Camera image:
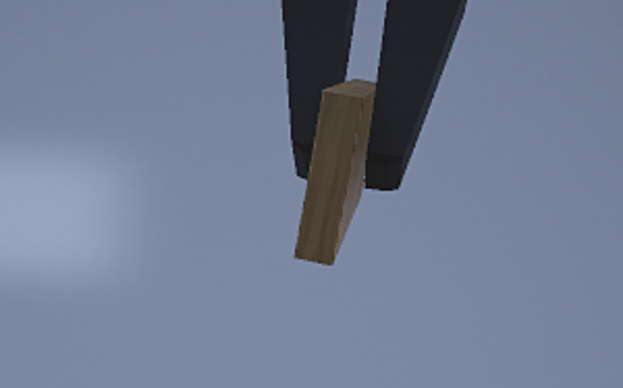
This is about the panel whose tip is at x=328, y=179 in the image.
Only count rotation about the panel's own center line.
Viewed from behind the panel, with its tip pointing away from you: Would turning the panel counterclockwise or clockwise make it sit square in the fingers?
Clockwise
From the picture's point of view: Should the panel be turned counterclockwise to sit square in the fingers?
Yes
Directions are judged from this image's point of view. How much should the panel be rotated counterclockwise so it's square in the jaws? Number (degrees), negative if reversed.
4
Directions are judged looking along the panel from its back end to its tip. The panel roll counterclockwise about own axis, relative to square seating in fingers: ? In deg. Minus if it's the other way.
4
